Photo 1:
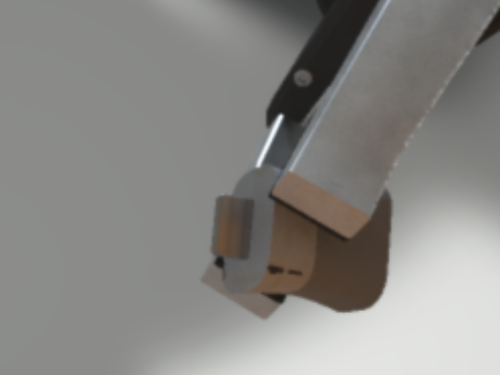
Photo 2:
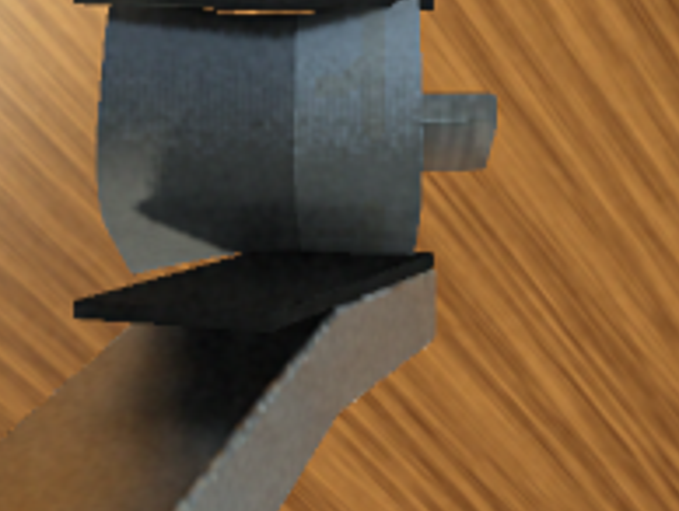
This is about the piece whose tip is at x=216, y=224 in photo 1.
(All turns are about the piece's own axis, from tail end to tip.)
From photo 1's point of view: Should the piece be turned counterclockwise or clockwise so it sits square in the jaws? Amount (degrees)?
25.1° counterclockwise
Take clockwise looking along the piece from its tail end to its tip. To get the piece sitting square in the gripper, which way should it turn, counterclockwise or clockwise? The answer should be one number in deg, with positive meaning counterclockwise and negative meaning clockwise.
-25.1
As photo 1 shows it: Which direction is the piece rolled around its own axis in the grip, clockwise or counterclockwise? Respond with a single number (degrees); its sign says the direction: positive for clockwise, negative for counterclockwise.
+25.1
